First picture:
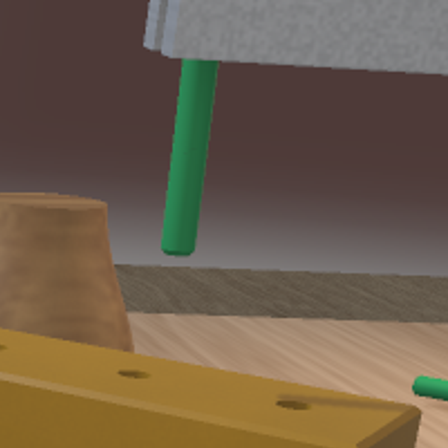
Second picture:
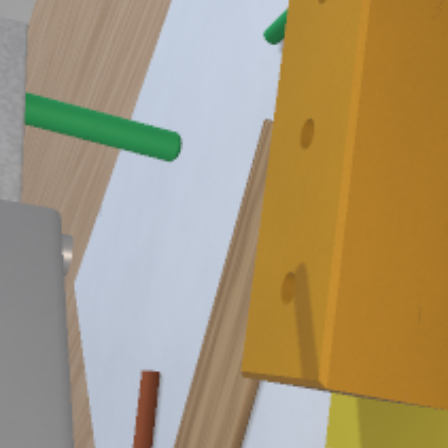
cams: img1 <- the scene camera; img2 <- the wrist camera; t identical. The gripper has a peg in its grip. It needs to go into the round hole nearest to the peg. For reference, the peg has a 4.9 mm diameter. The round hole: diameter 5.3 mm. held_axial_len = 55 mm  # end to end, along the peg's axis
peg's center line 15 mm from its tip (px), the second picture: (90, 125)
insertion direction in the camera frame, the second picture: [0.96, 0.21, 0.20]
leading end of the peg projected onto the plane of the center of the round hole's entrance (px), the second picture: (291, 172)
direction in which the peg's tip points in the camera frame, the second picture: [0.94, 0.25, 0.23]
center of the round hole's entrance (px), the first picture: (134, 374)
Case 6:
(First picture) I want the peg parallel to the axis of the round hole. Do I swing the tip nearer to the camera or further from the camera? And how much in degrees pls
3 deg further
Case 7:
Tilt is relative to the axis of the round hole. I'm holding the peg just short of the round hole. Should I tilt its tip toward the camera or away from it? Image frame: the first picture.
Away from the camera.
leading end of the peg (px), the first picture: (177, 254)
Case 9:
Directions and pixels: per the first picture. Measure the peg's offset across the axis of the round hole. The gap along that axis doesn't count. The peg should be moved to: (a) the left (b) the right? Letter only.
a
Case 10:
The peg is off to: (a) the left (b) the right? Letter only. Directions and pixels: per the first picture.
b
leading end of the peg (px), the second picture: (177, 148)
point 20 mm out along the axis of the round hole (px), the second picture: (191, 108)
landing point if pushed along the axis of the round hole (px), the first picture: (158, 386)
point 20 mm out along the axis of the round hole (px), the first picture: (151, 245)
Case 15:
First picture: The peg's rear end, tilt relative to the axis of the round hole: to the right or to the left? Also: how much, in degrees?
1 deg left
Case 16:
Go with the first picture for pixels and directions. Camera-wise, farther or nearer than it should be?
Nearer
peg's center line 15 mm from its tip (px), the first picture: (189, 150)
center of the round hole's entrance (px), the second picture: (307, 134)
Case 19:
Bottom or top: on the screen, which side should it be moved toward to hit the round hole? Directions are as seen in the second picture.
top
